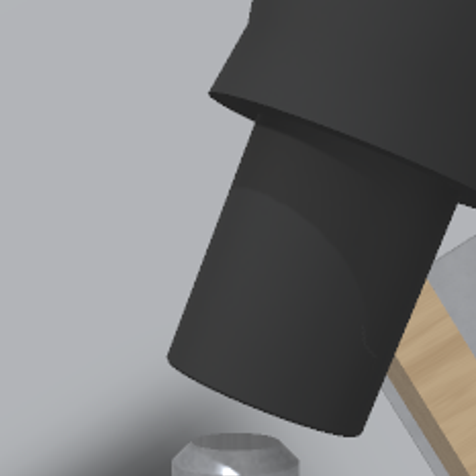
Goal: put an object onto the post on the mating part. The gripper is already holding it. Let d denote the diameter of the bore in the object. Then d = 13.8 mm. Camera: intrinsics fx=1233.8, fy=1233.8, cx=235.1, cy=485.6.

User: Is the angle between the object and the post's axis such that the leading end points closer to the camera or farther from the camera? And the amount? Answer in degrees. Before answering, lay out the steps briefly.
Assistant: If it were straight, the object would be seen about 81° from end-on
It's seen about 83° from end-on
Its tail end leans 83 - 81 = 2° farther from the camera, so its leading end points closer to the camera
=> 2° closer

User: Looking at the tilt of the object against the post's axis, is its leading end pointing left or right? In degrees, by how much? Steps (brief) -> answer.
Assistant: Leading end at (263, 397)
30 mm back along its center line: (381, 100)
If it were straight, that would be at (265, 76)
The difference has a component of 117.1 px right
At about 10.77 px/mm, that's 117.1 / 10.77 = 10.9 mm
Its tail end leans asin(10.9 / 30) = 21° that way, so its leading end points left
=> 21° left

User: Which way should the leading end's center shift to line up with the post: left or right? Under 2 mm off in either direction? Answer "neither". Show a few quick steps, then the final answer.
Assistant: Leading end at (263, 397), post at (235, 441)
Gap along the axis ≈ 4.4 mm
Pushed straight on, it lands at (263, 441)
Its miss has a component of 27.6 px right
Scale that way ≈ 10.09 px/mm
Offset = 27.6 / 10.09 = 2.7 mm
=> Left
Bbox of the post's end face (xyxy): [191, 433, 279, 450]
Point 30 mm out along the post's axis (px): (235, 126)
